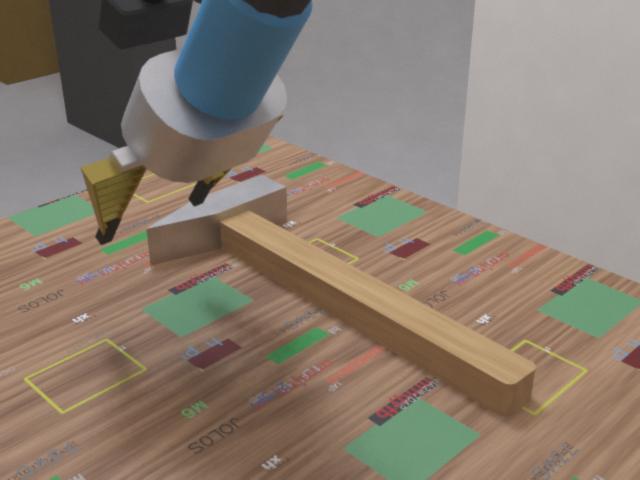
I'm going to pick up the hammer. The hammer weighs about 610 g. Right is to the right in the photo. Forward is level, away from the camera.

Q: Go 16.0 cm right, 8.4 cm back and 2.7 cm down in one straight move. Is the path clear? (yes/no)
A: yes
